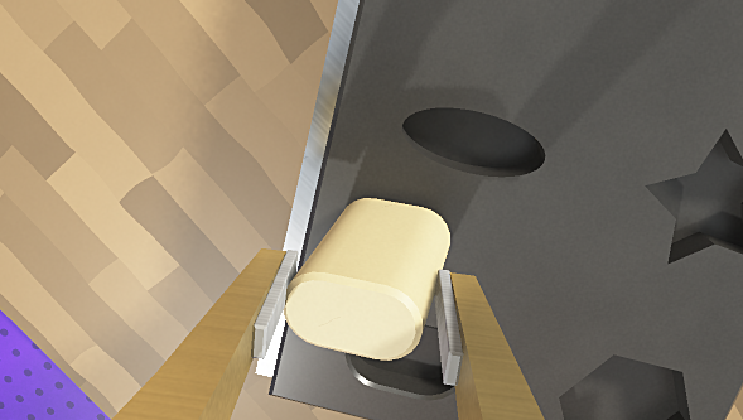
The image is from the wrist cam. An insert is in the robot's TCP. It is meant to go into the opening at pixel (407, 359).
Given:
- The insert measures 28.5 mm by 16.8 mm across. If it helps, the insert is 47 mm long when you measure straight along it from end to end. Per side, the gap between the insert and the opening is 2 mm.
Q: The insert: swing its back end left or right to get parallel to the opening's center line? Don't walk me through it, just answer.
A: right

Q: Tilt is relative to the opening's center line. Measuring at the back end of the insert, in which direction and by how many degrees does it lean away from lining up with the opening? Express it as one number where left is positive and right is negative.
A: +10°

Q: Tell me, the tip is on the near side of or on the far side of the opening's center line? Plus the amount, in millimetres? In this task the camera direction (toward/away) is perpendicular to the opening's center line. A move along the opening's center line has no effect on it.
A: 38 mm to the near side

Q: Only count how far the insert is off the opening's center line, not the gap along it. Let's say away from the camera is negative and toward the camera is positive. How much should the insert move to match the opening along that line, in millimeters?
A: -38 mm

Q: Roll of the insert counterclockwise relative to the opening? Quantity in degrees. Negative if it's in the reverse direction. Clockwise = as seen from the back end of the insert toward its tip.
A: 7

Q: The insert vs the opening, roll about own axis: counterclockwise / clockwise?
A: counterclockwise

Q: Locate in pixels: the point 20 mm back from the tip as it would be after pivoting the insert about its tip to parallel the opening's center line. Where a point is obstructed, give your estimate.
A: (393, 259)

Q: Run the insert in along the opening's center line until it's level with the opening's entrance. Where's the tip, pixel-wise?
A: (394, 227)

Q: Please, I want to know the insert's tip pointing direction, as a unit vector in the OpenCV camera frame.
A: [0.26, -0.38, 0.89]

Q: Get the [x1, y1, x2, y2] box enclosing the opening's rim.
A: [349, 319, 465, 397]

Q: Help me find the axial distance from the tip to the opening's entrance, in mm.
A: 3

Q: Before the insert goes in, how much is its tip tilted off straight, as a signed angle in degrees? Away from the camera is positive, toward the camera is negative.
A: -4°

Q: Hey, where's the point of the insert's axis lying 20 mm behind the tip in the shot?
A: (378, 264)

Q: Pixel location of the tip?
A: (394, 232)
